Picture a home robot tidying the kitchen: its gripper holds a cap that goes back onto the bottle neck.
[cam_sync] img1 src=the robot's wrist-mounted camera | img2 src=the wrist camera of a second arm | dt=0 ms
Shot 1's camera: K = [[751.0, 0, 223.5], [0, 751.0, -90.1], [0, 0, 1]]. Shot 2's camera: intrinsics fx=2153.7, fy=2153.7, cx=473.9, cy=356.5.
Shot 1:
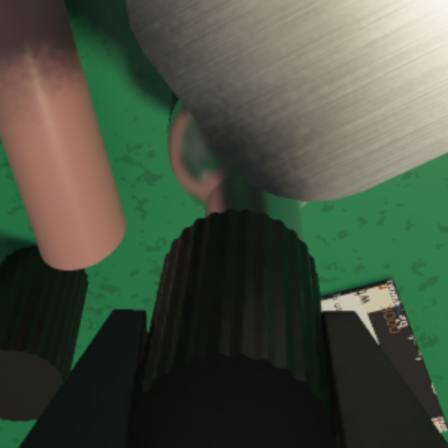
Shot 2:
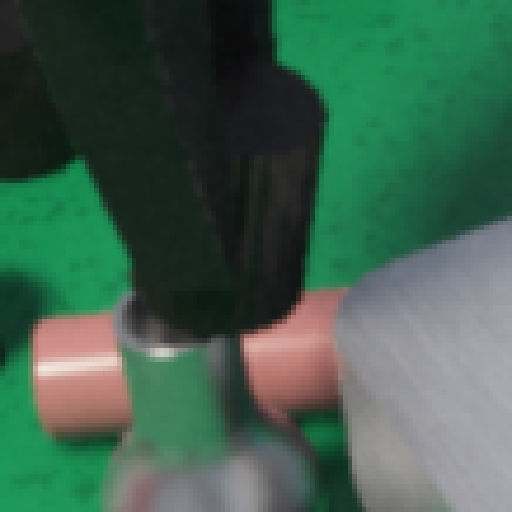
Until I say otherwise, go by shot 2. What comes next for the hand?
Tilt the cap's tail end 13° left, pivoting on its leading end. Move the cap 6 mm left and 1 mm towards the camera. Then slide it straight on.
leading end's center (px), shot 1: (239, 281)
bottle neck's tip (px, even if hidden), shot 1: (255, 294)
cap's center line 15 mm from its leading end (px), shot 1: (235, 360)
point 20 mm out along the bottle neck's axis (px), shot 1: (261, 432)
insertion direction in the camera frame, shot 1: [0.01, -0.38, 0.93]
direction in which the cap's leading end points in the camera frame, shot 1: [0.05, -0.16, 0.99]
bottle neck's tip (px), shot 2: (173, 310)
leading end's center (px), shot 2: (216, 282)
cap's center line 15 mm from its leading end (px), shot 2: (226, 186)
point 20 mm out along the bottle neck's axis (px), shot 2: (146, 184)
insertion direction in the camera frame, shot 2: [0.07, 0.75, 0.66]
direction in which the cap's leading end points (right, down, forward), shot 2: [-0.16, 0.76, 0.63]
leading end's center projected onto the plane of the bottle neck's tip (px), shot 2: (219, 298)
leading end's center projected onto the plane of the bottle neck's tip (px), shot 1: (239, 265)
